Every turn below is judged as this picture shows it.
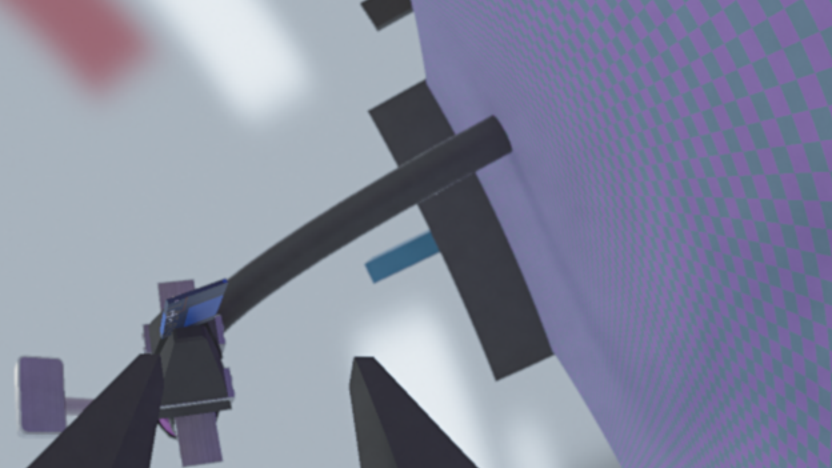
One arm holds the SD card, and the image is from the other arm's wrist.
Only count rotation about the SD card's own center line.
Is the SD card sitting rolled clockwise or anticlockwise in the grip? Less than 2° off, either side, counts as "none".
anticlockwise
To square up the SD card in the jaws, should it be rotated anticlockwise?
no
